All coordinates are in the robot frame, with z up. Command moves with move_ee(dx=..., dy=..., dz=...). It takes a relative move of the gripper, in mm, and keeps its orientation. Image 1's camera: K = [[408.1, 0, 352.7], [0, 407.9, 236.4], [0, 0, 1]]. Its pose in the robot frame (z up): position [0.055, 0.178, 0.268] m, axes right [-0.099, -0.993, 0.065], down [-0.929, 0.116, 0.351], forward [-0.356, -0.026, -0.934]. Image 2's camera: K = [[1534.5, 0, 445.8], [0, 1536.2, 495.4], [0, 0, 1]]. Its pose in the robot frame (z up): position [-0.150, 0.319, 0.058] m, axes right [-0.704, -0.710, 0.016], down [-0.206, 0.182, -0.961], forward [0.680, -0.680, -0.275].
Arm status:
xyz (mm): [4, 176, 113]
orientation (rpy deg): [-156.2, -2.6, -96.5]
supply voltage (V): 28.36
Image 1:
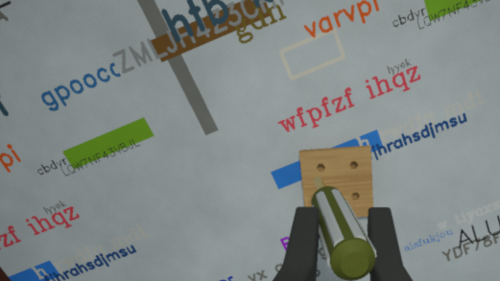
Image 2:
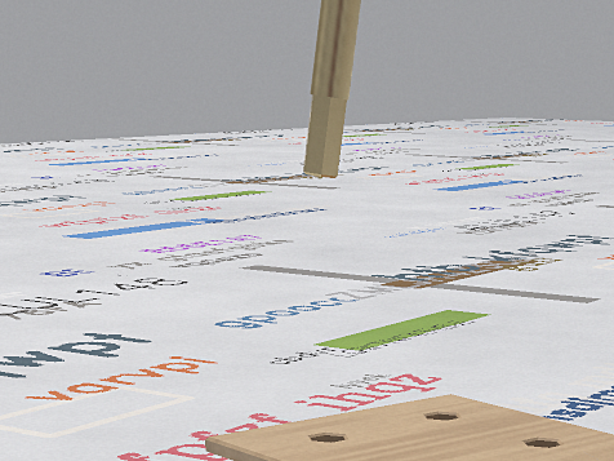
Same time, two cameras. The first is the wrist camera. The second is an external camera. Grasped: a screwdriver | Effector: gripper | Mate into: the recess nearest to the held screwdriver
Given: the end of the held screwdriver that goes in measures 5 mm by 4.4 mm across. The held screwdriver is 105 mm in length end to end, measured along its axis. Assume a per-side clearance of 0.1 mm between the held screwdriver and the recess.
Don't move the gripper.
move_ee(dx=0, dy=0, dz=0)
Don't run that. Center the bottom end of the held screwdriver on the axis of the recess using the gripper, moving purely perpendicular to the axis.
move_ee(dx=0, dy=-1, dz=0)
